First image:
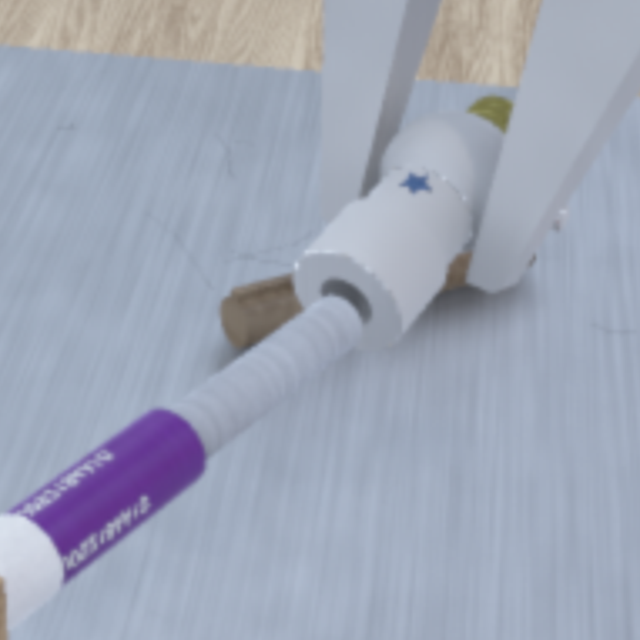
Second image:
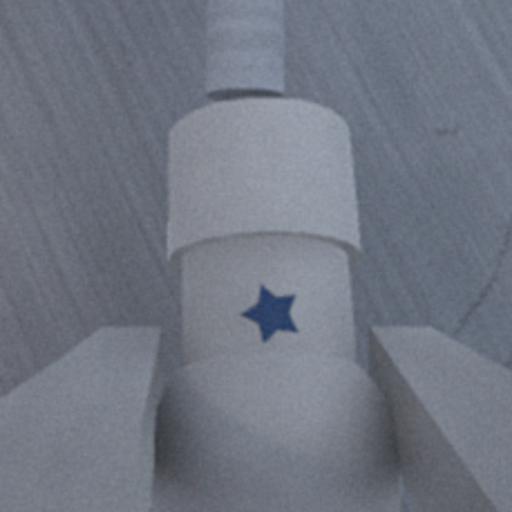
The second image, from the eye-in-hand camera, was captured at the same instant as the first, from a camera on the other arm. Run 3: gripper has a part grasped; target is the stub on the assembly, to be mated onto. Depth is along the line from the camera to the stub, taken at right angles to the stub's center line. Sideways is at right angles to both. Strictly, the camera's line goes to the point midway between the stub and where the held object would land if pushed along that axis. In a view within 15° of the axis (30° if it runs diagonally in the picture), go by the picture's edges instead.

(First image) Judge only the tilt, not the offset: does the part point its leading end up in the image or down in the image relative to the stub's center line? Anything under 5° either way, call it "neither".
Down
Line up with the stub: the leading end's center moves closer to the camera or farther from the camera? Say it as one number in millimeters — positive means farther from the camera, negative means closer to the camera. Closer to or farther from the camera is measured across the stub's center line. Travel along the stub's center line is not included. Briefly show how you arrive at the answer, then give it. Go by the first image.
The first image: leading end at (346, 302), stub at (337, 322)
The second image: leading end at (258, 134), stub at (244, 95)
Let g be the gap along the axis, d the offset away from the first image's camera, and s the offset downward in the first image
s ≈ -1.6 mm
In the first image it looks 2.8 mm out along the axis: 0.67 g - 0.75 d = 2.8
In the second image it looks 4.2 mm out along the axis: 0.98 g + 0.15 d + 0.1 s = 4.2
Solving: g = 4.4 mm, d = 0.2 mm
=> -0.2
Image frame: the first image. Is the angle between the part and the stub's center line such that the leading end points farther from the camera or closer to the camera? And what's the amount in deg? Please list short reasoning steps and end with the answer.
Leading end at (346, 302)
30 mm back along its center line: (444, 188)
If it were straight, that would be at (444, 229)
The difference has a component of 29.1 px closer to the camera
At about 4.98 px/mm, that's 29.1 / 4.98 = 5.8 mm
Its rear end leans asin(5.8 / 30) = 11° that way, so its leading end points farther from the camera
=> Farther, 11°
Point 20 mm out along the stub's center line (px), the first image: (405, 271)
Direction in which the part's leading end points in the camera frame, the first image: [-0.52, 0.63, -0.58]
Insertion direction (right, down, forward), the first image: [-0.52, 0.42, -0.74]
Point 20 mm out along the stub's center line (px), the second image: (245, 285)
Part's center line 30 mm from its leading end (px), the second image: (272, 438)
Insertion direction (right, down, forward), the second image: [0.01, -0.97, 0.25]
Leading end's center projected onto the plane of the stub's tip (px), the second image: (258, 94)
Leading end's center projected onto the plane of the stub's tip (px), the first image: (330, 313)
